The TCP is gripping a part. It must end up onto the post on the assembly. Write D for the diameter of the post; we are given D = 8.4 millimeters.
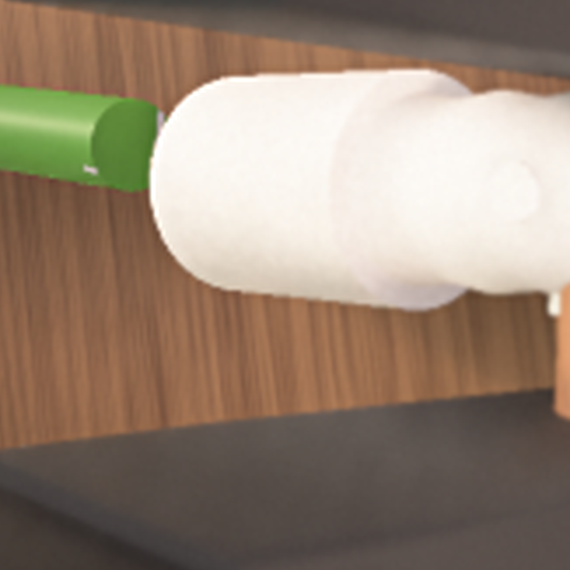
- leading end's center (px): (243, 184)
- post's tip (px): (133, 145)
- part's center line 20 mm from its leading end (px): (402, 189)
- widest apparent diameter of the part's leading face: 213 px
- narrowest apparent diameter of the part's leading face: 179 px
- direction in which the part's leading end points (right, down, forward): [-0.79, -0.05, 0.62]
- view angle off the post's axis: 31°
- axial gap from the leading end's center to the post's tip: 15.7 mm
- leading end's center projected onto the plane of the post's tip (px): (141, 168)
